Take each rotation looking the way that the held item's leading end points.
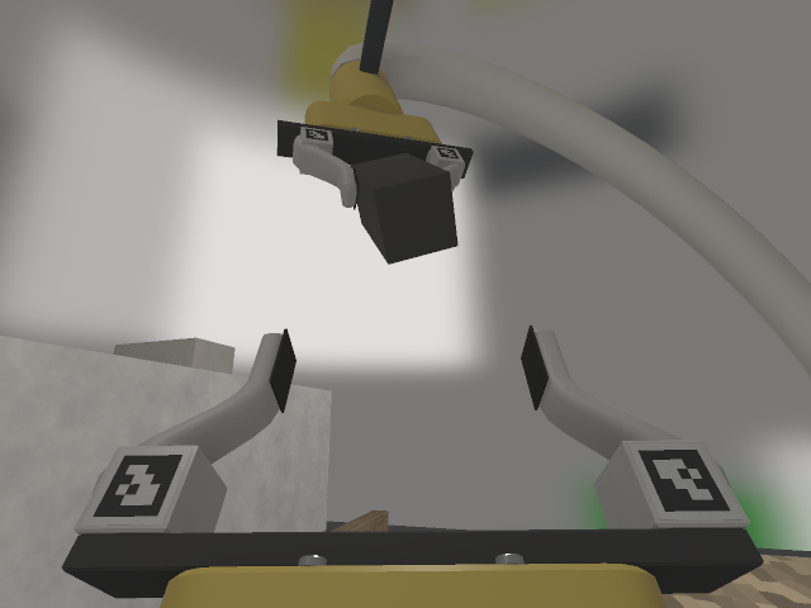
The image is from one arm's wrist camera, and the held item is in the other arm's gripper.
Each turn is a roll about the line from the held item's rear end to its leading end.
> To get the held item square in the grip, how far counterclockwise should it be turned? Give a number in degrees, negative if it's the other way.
19
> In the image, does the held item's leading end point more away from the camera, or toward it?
Toward
